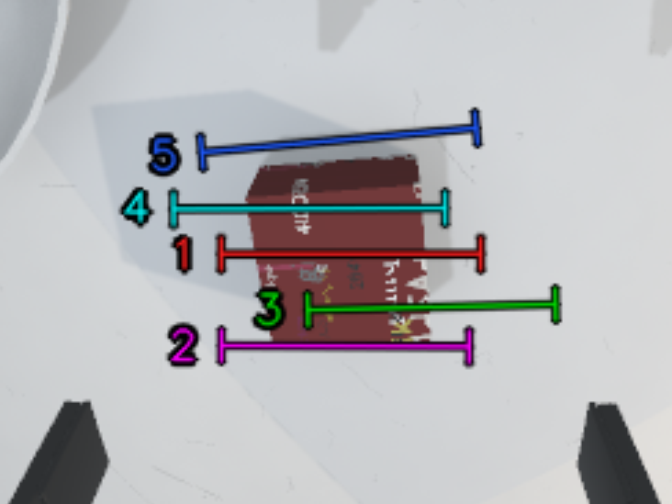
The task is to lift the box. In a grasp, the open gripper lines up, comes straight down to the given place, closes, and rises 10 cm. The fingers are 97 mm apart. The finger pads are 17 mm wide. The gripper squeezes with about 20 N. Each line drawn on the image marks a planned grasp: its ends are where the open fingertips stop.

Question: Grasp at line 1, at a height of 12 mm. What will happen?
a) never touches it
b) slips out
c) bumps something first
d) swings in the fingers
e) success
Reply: e
